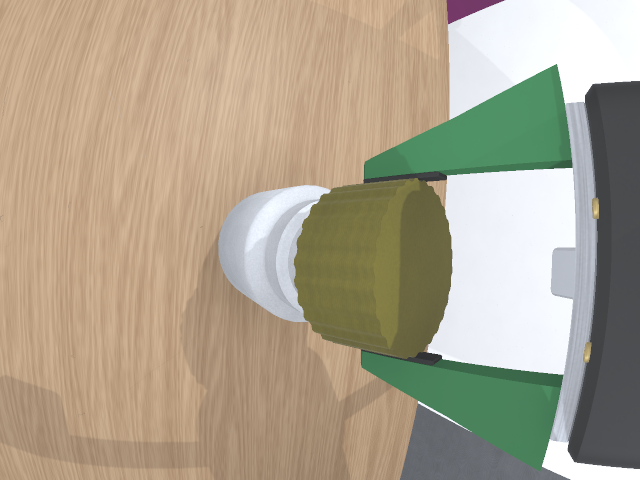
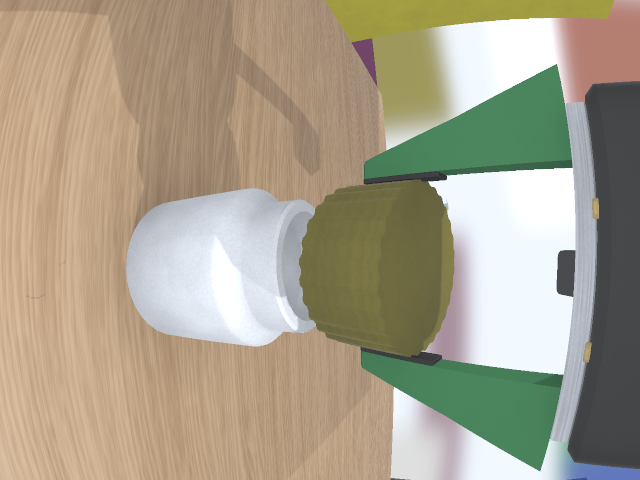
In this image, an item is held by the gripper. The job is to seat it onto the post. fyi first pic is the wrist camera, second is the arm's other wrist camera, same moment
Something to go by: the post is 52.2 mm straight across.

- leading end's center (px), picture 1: (350, 265)
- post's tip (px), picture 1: (334, 260)
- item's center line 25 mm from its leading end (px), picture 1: (409, 268)
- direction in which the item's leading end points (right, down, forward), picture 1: [-0.75, -0.01, 0.67]
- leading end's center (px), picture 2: (354, 264)
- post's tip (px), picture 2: (308, 265)
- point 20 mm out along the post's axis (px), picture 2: (357, 264)
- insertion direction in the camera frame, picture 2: [-0.92, 0.06, 0.39]
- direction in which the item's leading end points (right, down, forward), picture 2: [-0.75, -0.01, 0.67]
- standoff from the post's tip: 17.5 mm
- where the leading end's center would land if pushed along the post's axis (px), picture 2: (312, 266)
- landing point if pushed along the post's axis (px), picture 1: (326, 259)

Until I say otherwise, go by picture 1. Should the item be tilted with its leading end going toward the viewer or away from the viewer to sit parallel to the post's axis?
away

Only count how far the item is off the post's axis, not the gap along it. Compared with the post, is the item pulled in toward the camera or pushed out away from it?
Pulled in

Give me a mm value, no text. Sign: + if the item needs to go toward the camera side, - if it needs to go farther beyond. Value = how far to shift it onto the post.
-3.5
